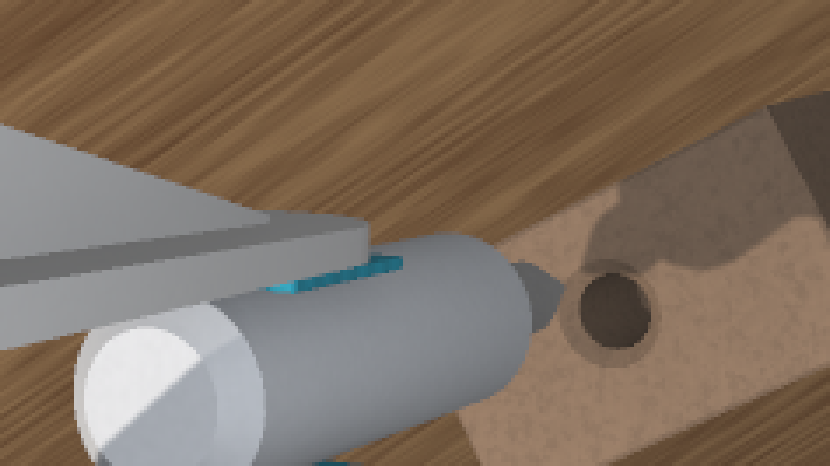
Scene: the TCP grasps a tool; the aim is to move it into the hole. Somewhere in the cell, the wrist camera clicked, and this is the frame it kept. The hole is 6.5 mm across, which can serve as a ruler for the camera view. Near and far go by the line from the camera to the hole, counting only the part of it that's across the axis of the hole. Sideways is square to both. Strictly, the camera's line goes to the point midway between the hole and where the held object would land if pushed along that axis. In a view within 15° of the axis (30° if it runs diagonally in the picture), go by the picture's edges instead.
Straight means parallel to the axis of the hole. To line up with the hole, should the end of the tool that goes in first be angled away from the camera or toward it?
toward

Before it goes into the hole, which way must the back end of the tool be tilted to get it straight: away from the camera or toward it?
The back end must be tilted 3° away from the camera.

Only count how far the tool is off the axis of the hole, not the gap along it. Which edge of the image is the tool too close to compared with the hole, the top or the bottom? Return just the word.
top

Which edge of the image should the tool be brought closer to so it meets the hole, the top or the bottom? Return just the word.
bottom

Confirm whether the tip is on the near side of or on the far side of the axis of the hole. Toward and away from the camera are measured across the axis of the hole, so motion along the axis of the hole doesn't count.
far side

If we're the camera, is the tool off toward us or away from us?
away from us

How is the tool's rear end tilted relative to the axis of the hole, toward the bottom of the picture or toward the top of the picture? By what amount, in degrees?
1° up

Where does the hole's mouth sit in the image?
(609, 313)

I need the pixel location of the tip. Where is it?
(560, 287)

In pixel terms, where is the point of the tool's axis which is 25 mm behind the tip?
(444, 320)

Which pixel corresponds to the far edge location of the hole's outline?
(576, 326)

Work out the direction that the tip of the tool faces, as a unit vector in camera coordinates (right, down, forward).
[0.46, -0.01, 0.89]

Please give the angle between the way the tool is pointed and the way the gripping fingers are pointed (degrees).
0

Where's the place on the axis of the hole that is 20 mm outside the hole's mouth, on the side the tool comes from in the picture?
(512, 353)

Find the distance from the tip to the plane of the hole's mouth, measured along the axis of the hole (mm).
2.8

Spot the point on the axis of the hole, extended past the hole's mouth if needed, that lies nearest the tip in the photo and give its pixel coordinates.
(596, 319)

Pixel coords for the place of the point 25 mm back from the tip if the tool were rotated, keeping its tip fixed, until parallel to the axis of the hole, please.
(430, 335)

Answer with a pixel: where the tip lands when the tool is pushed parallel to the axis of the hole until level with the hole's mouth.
(573, 282)
